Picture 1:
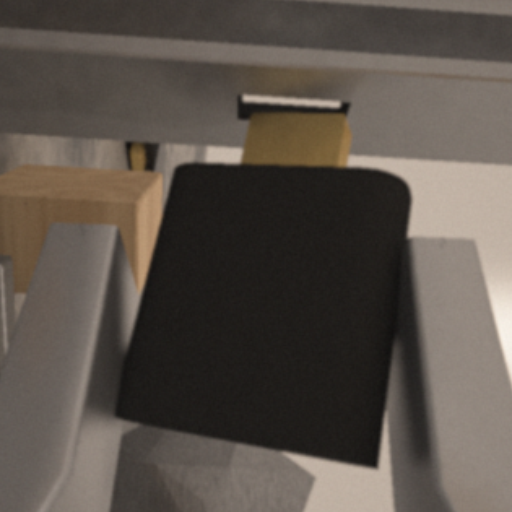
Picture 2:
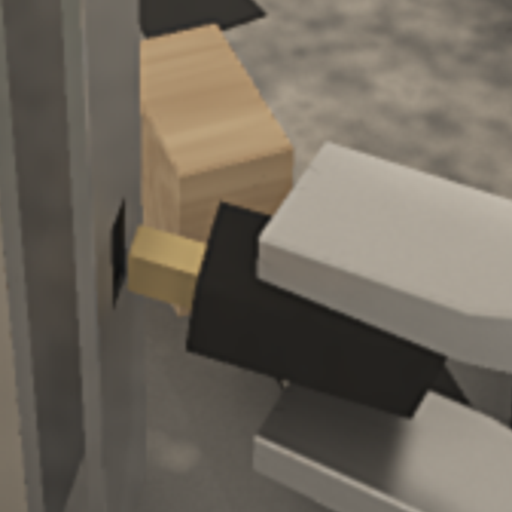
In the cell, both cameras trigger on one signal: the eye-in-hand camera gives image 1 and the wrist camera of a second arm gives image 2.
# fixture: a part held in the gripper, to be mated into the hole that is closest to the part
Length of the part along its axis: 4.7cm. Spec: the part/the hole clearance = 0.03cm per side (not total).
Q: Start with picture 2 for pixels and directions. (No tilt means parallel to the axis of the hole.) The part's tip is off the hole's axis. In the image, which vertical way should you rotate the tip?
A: Down
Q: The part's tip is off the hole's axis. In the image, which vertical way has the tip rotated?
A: Up
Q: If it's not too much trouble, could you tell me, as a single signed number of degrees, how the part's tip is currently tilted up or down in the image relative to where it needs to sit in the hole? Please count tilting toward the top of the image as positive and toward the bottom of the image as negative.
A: +5.3°
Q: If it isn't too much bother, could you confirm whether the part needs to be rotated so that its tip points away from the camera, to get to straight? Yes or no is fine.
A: Yes
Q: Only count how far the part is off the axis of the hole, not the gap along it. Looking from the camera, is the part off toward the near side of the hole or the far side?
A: Near side
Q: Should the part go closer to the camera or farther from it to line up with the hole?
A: Farther
